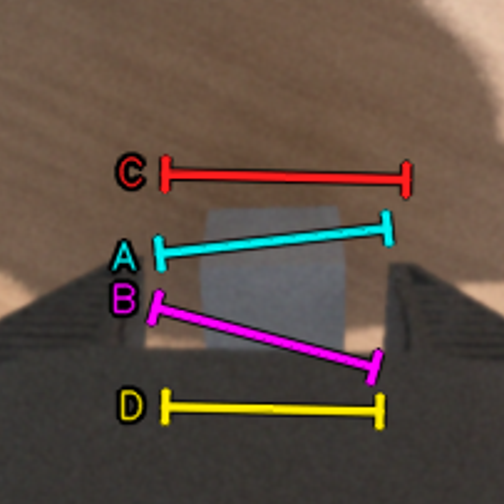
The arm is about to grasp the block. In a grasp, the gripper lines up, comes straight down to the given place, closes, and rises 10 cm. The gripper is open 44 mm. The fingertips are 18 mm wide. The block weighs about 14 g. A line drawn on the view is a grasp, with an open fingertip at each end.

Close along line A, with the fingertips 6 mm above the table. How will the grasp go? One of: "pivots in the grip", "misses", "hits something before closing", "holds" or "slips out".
holds
